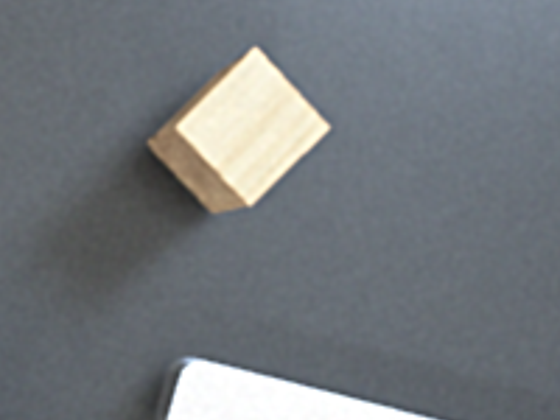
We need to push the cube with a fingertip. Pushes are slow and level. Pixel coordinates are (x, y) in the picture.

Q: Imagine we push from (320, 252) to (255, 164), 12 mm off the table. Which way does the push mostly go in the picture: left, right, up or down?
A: up

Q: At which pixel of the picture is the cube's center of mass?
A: (233, 135)

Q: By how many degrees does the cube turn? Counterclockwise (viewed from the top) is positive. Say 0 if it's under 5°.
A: 0
